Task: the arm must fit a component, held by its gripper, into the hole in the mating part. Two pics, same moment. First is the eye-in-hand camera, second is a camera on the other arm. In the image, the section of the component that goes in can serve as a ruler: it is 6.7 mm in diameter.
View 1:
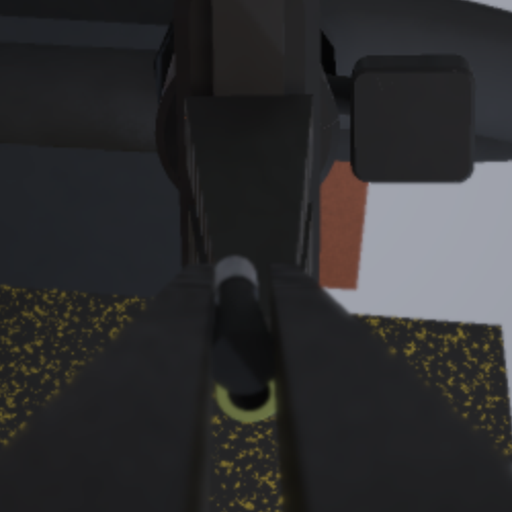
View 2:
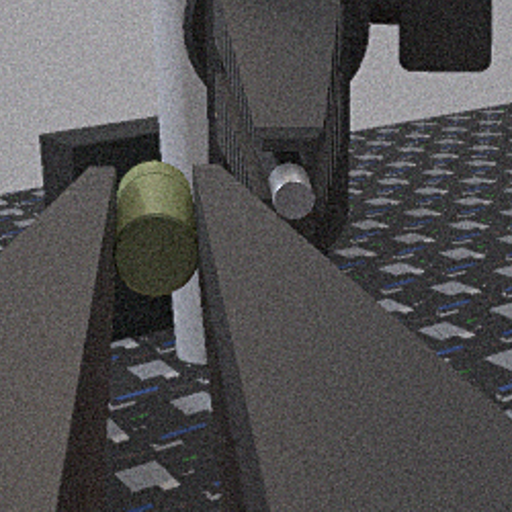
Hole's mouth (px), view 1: [249, 392]
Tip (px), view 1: [234, 275]
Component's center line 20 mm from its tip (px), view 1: [240, 326]
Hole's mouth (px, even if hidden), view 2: [154, 196]
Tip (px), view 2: [293, 200]
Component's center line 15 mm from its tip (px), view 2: [285, 169]
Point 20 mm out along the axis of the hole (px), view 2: [153, 160]
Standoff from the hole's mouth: 2.4 mm
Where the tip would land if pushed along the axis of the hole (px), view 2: [295, 205]
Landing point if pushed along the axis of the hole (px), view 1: [234, 269]
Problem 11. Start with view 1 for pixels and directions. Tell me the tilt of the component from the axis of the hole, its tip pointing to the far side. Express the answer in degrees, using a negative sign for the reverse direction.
2
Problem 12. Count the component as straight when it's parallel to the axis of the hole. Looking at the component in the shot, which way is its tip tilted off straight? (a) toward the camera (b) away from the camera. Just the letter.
b
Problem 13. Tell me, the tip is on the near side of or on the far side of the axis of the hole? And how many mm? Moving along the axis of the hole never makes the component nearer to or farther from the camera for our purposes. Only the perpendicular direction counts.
22.5 mm to the near side
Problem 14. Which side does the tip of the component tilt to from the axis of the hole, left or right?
Left
